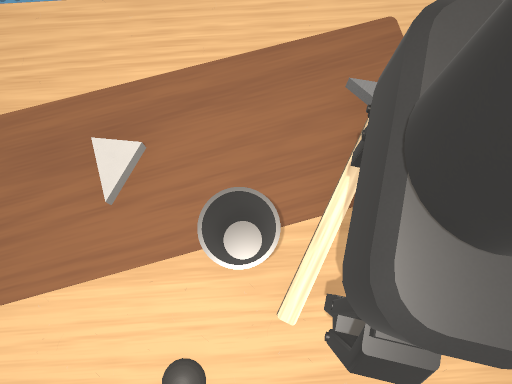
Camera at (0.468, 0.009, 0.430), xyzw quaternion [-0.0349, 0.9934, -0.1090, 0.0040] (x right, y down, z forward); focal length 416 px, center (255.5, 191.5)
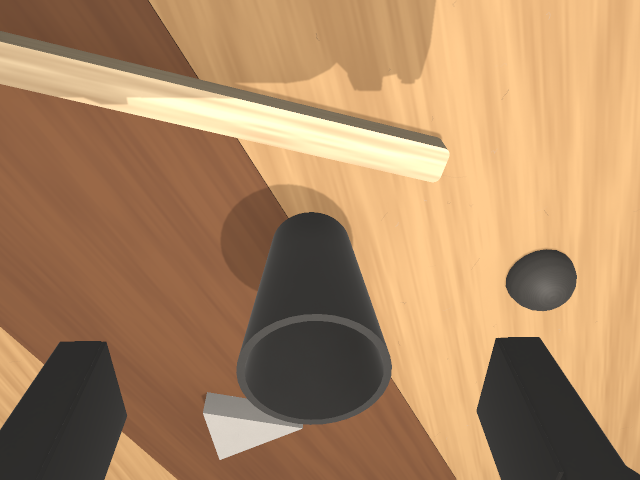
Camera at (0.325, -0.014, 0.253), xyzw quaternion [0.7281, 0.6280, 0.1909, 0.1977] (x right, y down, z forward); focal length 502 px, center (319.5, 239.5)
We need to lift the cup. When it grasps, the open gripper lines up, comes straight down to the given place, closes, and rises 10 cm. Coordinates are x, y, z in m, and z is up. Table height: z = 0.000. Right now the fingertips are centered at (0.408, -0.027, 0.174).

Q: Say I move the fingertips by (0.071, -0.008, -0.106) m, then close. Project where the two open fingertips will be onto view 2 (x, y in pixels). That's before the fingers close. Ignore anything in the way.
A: (223, 315) and (394, 313)

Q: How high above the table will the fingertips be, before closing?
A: 0.069 m

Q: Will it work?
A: Yes.
